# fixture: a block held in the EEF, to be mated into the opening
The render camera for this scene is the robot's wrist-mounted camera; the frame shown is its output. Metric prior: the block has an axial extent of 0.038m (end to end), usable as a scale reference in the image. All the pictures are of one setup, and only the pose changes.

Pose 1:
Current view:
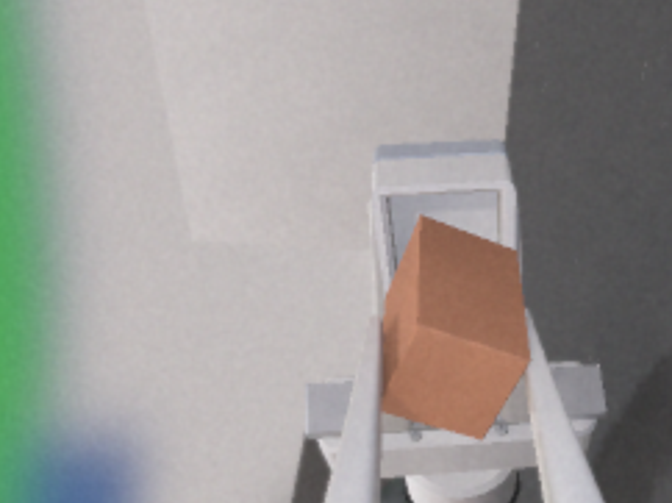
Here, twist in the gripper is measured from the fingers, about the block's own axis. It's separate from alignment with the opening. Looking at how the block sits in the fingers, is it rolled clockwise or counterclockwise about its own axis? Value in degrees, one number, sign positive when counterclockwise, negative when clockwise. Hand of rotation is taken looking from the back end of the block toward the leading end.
-25.3

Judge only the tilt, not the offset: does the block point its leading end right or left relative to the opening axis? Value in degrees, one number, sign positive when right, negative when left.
1.9

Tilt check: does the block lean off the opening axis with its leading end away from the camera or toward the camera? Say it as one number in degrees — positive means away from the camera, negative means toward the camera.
-0.5

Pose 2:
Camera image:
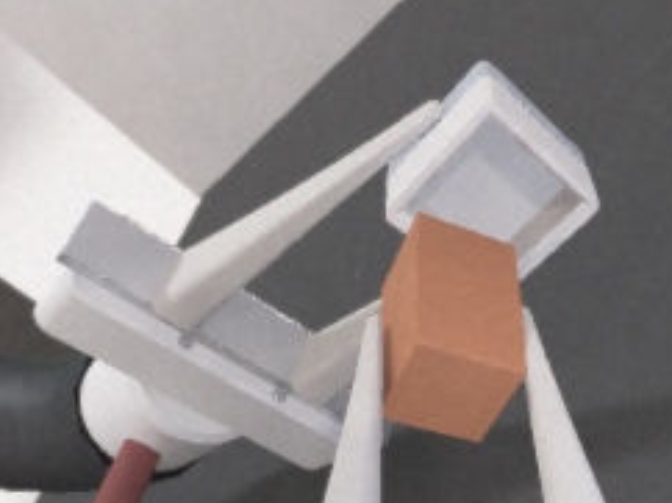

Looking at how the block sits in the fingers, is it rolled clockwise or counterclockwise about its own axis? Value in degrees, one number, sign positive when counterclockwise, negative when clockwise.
-25.6

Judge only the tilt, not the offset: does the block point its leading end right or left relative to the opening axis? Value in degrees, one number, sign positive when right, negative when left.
1.6

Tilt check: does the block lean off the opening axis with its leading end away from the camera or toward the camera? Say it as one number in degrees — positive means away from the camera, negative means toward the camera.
-6.4

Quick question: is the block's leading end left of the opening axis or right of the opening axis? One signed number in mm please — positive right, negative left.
-11

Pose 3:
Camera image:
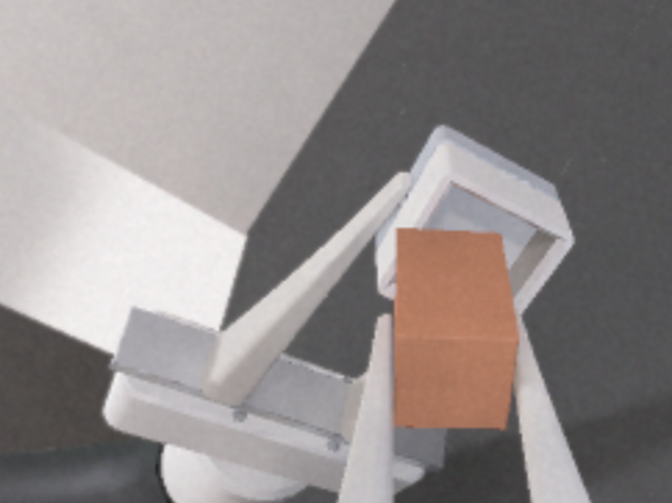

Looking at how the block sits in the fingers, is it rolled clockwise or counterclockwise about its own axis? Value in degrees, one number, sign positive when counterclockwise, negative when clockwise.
-6.8

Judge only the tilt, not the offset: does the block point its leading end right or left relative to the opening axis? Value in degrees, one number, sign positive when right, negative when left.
2.3

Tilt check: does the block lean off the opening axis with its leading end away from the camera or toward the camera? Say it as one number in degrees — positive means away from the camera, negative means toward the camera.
1.9

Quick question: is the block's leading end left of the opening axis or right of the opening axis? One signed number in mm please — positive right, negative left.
-7

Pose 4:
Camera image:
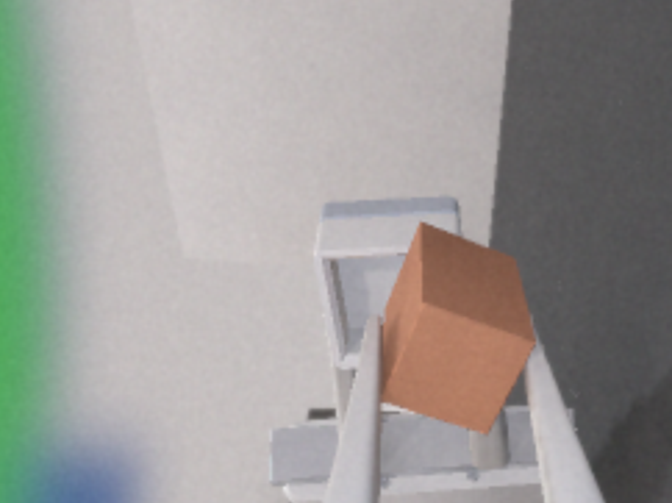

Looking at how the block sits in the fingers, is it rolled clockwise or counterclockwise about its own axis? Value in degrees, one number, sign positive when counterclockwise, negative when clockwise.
-25.9

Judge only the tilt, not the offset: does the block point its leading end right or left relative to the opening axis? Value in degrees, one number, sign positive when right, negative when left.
0.1

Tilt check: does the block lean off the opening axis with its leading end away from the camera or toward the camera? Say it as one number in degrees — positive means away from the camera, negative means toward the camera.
7.1

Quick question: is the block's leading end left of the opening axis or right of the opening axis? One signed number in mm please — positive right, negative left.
12

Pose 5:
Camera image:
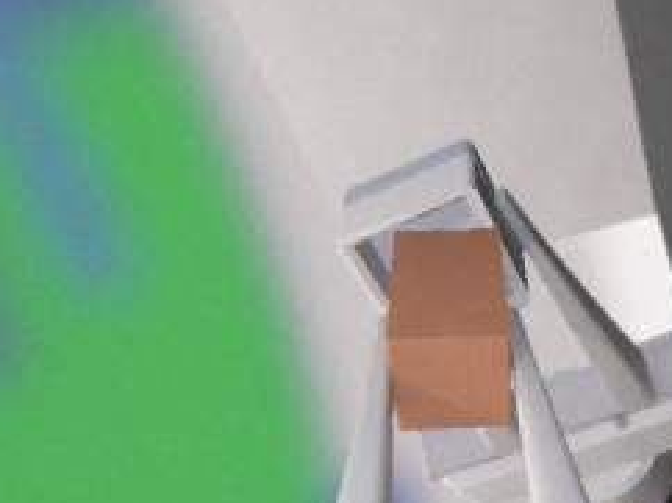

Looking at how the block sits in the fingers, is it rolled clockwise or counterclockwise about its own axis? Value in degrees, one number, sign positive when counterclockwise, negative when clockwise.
0.0

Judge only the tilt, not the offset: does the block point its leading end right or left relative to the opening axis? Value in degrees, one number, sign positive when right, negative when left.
0.0

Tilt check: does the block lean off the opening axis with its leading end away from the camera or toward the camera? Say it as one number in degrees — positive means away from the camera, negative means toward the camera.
0.0

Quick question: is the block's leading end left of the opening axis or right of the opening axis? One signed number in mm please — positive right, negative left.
3

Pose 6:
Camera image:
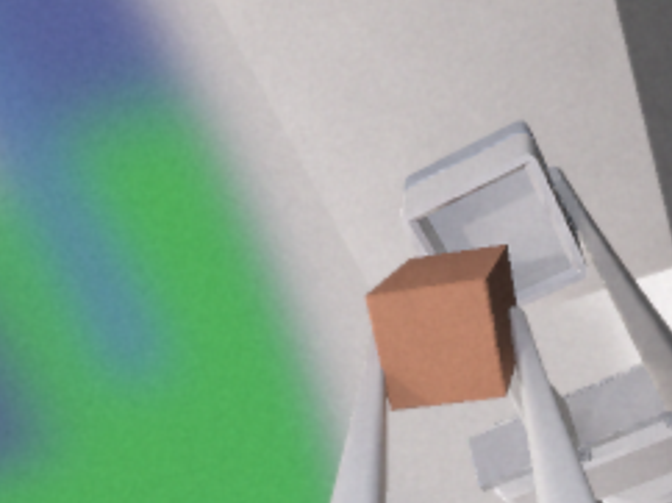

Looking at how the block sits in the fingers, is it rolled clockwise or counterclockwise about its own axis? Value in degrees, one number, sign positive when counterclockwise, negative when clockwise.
6.8

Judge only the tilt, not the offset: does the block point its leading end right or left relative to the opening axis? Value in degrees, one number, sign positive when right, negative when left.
8.2

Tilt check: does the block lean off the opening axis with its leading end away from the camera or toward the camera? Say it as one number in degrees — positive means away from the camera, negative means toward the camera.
17.1

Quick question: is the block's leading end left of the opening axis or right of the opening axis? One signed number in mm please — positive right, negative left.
-8

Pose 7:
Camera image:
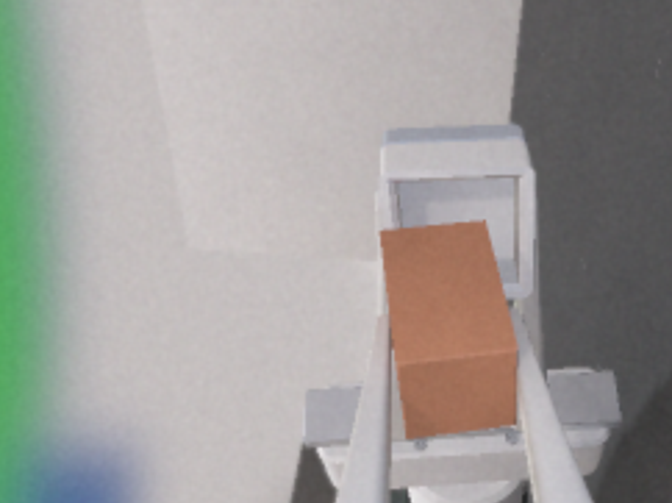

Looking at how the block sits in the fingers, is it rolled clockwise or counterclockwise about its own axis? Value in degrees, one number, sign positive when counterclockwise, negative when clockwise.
-0.3

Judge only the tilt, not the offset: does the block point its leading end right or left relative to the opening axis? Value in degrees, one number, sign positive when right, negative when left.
-4.5

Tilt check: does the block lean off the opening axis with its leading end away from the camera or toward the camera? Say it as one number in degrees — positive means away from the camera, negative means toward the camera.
-8.8

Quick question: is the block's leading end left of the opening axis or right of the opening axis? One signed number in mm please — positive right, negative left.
-6

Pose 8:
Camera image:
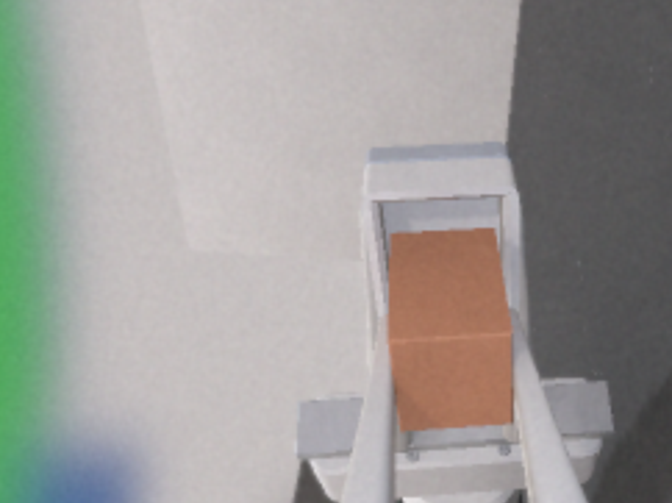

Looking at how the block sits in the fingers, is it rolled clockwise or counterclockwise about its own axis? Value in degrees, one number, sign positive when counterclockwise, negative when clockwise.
0.0

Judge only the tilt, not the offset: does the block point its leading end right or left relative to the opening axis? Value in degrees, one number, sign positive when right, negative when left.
0.0

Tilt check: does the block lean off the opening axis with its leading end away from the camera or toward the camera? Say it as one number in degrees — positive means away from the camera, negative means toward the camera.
0.0

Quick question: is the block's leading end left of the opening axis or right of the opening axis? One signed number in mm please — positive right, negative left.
0
